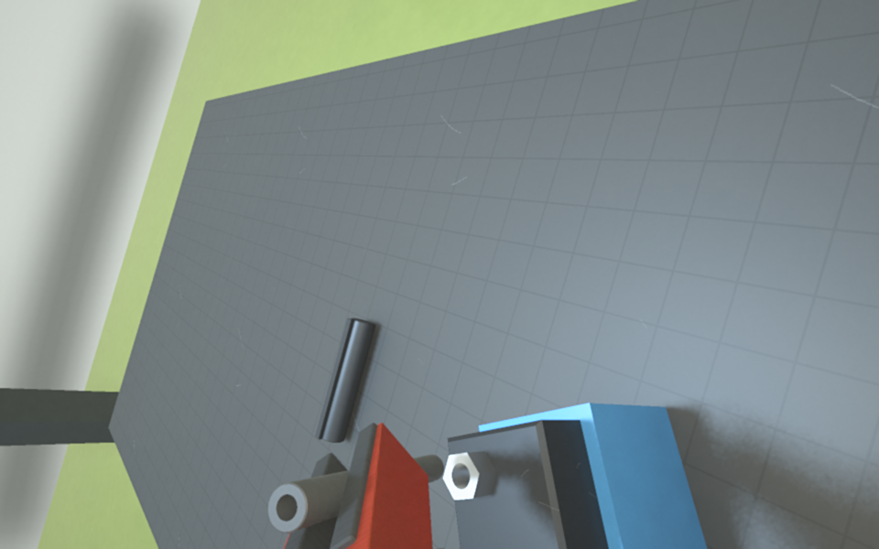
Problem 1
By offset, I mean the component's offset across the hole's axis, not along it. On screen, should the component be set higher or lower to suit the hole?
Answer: lower
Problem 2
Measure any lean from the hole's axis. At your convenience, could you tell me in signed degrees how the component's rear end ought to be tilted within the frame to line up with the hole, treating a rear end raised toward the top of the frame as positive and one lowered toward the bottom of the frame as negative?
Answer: +3°
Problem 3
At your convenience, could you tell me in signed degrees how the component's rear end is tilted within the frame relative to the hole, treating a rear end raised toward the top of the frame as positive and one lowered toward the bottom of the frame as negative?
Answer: -3°
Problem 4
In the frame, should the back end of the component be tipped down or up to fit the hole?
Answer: up
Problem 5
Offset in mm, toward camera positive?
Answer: -2 mm
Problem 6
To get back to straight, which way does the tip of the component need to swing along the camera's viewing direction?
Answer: Toward the camera
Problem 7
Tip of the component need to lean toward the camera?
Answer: Yes
